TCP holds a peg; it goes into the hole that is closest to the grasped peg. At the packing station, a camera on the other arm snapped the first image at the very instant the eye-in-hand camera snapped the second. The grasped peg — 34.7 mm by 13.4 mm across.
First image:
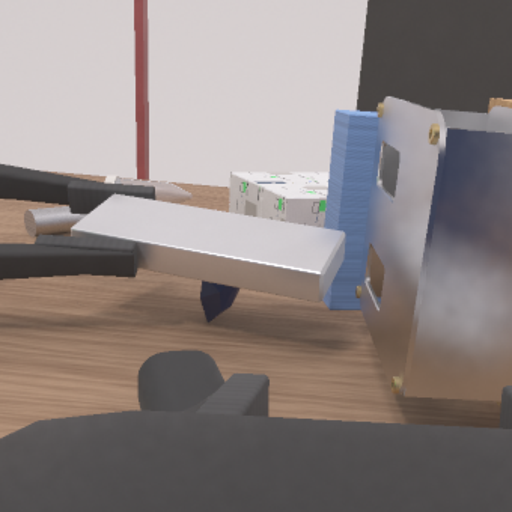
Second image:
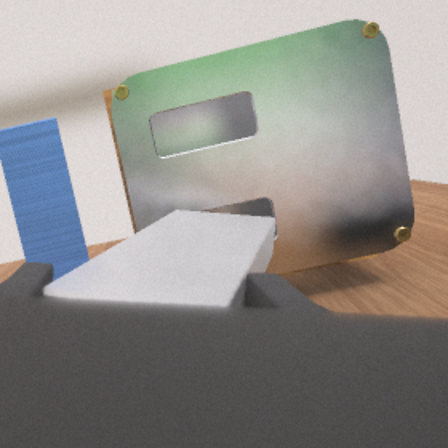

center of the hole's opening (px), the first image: (374, 275)
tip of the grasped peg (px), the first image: (334, 266)
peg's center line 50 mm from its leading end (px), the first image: (214, 245)
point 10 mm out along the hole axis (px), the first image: (348, 273)
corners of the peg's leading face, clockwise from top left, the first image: (345, 234), (344, 259), (322, 300), (323, 274)
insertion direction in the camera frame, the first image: [1.00, 0.05, 0.08]
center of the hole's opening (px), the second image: (224, 228)
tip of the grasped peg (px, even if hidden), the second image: (222, 231)
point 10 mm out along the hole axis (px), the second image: (229, 232)
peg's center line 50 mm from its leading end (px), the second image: (190, 265)
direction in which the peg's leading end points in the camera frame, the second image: [0.41, -0.19, 0.89]
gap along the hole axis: 15.1 mm
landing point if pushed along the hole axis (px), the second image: (215, 226)
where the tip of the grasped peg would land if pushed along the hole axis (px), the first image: (373, 269)
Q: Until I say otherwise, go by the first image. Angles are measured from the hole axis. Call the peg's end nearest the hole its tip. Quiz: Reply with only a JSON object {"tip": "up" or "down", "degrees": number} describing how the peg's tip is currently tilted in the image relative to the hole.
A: {"tip": "down", "degrees": 6}
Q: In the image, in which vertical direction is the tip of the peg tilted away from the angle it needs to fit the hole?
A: Down
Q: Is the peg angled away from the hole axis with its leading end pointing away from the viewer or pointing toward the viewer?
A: toward
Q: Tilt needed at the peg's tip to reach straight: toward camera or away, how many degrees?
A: Away, 18°
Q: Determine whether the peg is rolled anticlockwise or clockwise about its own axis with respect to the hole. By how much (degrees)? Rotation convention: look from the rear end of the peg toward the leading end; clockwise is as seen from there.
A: clockwise, 15 degrees
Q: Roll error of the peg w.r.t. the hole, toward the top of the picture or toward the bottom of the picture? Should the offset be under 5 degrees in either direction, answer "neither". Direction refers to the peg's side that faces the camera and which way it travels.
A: down
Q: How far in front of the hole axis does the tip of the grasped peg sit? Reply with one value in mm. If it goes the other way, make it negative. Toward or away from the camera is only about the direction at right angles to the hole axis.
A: -2.4
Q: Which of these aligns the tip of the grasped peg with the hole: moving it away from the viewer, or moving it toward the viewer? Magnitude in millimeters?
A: toward, 2.4 mm
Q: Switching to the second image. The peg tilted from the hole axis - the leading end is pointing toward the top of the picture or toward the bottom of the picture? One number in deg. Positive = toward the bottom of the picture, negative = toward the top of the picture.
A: -3
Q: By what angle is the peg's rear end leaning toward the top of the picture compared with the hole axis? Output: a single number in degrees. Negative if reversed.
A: -3
